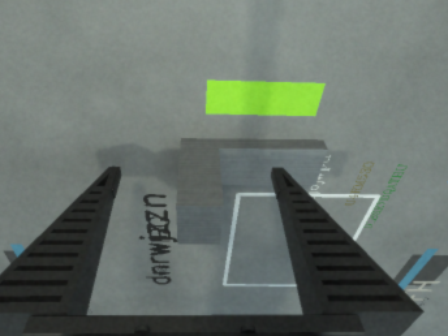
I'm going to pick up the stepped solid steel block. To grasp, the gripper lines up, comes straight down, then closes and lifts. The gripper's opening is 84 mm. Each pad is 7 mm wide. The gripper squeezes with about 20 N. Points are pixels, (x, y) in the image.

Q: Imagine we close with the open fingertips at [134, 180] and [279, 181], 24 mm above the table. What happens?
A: It's held firmly, and lifts cleanly.
